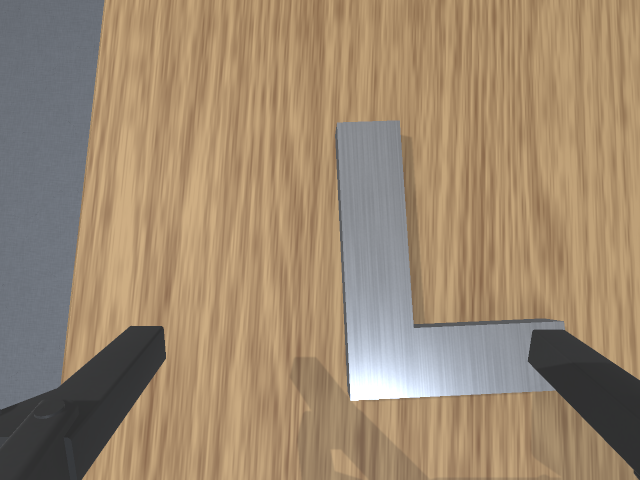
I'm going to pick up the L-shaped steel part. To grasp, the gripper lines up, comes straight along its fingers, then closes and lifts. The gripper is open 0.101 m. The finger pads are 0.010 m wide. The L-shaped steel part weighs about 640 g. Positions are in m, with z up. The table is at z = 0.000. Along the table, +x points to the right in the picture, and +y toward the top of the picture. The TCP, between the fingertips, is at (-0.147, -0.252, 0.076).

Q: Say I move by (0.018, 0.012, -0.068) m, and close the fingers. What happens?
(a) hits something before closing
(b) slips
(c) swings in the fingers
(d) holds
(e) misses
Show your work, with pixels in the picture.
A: Open fingertips: (261, 294) and (485, 296)
Their height above the table: 0.008 m
Way in: clear.
The fingers overlap it by 0.009 m from their tips.
Width at the pads: 0.028 m
Once gripped, the pads press on it head-on.
Weight: about 640 g
Center of mass: (411, 290)
The pads can hold that.
Answer: d

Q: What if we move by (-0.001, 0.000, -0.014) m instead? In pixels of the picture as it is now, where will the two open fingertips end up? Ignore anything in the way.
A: (180, 336) and (503, 339)

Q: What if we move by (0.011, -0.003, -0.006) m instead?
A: (211, 351) and (558, 354)

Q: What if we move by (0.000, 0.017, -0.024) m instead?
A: (193, 282) and (488, 286)

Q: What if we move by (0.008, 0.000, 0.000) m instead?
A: (193, 343) and (557, 346)
